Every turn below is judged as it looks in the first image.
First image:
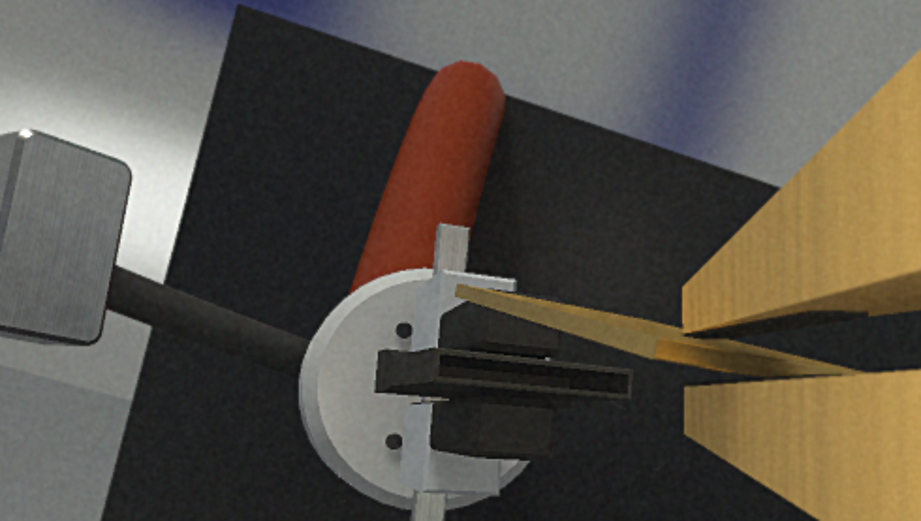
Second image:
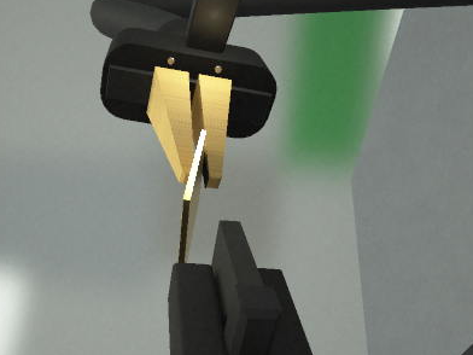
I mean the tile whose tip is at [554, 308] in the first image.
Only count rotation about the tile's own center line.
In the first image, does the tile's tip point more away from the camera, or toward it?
away

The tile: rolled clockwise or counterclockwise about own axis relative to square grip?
clockwise

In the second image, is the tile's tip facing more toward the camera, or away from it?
toward

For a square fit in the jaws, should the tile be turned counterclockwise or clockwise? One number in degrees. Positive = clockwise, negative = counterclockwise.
-8
